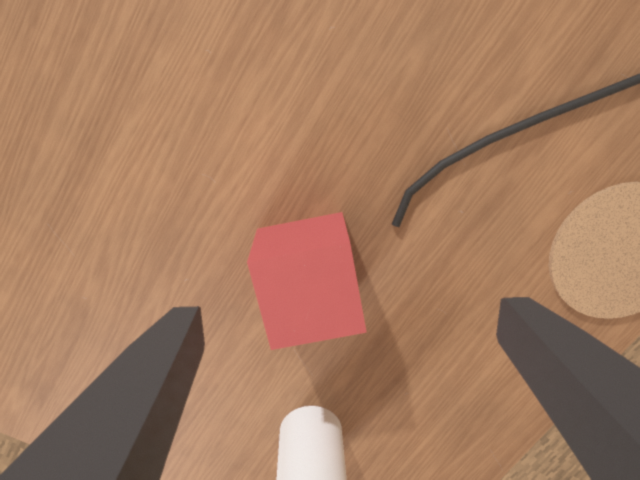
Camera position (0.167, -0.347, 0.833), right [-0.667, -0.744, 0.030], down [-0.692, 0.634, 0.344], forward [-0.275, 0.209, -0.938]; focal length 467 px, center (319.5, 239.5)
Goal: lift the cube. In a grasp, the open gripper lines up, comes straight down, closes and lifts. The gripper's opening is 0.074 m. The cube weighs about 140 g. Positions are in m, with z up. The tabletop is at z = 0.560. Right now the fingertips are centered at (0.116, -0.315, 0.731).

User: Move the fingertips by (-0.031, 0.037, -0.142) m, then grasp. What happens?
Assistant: It's held firmly, and lifts cleanly.
